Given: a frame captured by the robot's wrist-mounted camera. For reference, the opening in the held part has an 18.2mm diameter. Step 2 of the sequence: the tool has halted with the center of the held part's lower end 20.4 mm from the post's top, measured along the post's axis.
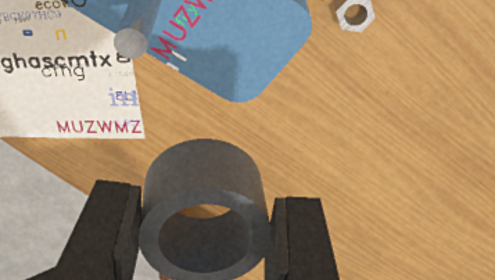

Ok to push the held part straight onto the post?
No. Tilt the held part's rear end 4 deg to the left and 9 deg further from the camera, pivoting on its leading end. Shift the held part 22.5 mm to the left and 20.1 mm nearer to the camera. Then slide it straight on.
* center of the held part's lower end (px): [202, 187]
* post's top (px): [130, 43]
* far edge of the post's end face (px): [128, 58]
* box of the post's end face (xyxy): [113, 28, 147, 58]
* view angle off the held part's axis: 36 deg
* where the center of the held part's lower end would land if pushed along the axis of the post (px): [208, 130]
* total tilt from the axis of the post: 9 deg
